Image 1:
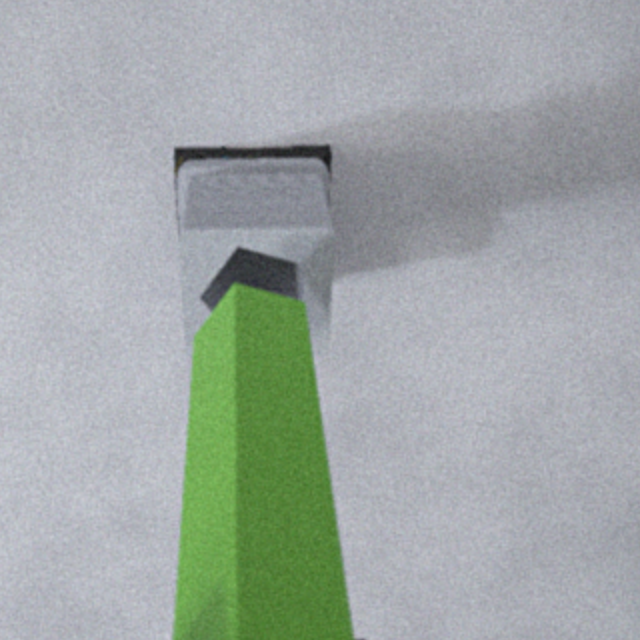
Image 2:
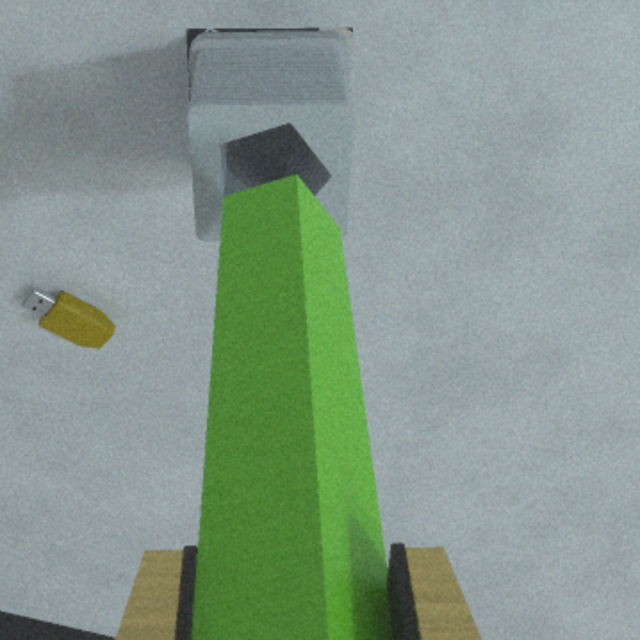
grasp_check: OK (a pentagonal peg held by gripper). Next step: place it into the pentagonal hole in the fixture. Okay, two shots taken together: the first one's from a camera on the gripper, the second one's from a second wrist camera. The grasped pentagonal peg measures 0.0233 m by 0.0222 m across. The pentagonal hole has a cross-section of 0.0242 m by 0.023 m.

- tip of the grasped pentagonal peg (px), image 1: (254, 334)
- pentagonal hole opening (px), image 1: (256, 296)
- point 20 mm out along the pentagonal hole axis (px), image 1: (259, 344)
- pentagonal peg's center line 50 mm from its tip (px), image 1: (262, 503)
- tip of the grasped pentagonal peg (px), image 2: (276, 228)
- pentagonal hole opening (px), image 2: (271, 176)
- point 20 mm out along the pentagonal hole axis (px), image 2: (272, 226)
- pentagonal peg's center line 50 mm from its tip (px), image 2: (280, 406)
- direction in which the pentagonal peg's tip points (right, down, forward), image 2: [-0.01, -0.58, 0.81]
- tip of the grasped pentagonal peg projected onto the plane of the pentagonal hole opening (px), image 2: (275, 182)
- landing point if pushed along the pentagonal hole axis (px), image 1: (253, 291)
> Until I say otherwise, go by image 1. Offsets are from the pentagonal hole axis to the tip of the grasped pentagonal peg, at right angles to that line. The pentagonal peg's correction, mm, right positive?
0.8 mm
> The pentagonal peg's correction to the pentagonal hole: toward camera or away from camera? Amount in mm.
Away from camera, 1.4 mm.
